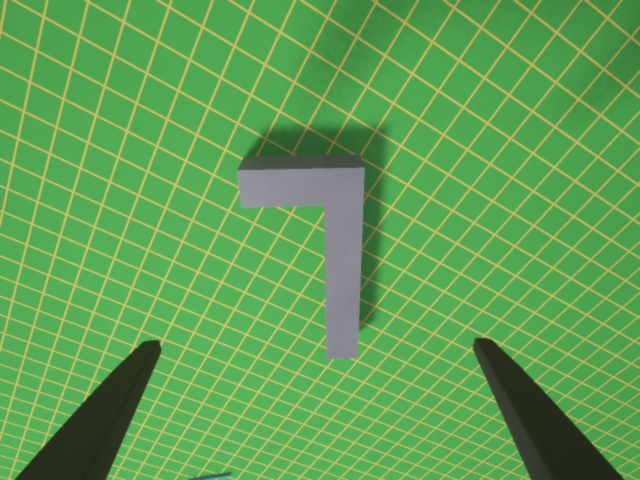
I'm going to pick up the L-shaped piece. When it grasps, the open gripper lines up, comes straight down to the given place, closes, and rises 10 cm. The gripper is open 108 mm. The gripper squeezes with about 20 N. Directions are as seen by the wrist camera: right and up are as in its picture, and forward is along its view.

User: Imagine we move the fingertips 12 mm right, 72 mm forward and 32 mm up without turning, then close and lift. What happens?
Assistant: It's held firmly, and lifts cleanly.

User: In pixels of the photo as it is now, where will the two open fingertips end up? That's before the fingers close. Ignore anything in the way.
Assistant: [238, 247] and [443, 246]
